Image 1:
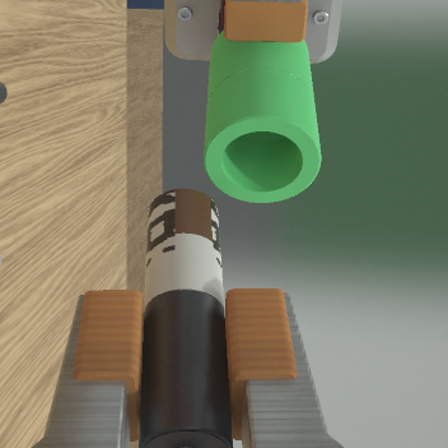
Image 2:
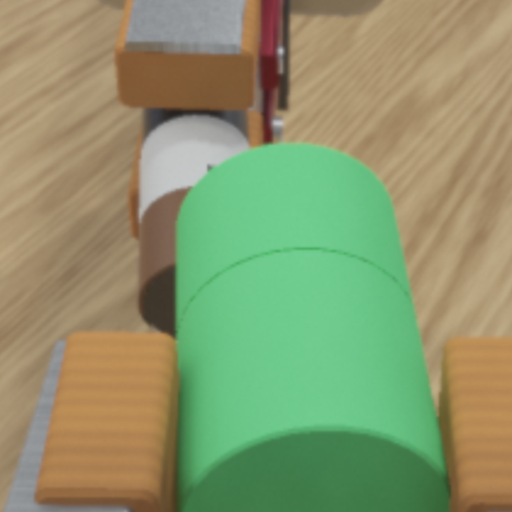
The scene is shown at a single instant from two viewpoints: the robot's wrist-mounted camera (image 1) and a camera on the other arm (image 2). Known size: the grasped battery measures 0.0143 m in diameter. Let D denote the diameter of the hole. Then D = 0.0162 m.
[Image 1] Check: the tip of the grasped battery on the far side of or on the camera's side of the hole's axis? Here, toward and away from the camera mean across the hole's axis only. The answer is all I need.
far side

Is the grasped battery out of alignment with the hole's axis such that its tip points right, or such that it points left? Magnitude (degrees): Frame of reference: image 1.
4.3° left

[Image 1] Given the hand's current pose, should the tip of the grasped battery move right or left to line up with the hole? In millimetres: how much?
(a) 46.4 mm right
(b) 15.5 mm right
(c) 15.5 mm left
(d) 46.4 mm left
b

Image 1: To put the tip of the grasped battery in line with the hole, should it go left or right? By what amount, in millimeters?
15.5 mm right

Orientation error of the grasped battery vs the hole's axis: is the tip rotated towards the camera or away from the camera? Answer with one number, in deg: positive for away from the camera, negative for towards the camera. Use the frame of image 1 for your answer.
0.1

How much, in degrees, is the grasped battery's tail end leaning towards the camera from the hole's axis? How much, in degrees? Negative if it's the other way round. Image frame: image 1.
0.1
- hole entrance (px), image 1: [261, 162]
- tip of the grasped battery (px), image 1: [183, 212]
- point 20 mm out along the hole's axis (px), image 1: [263, 237]
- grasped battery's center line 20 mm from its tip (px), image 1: [184, 291]
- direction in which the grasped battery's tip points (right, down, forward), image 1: [-0.01, -0.64, 0.77]
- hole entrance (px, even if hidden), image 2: [286, 228]
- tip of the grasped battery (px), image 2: [199, 304]
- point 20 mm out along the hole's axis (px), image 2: [274, 116]
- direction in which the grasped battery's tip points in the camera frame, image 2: [0.06, 0.61, -0.79]
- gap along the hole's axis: 5.2 mm
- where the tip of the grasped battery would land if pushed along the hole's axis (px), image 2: [199, 337]
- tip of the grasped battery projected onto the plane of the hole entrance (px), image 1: [184, 194]
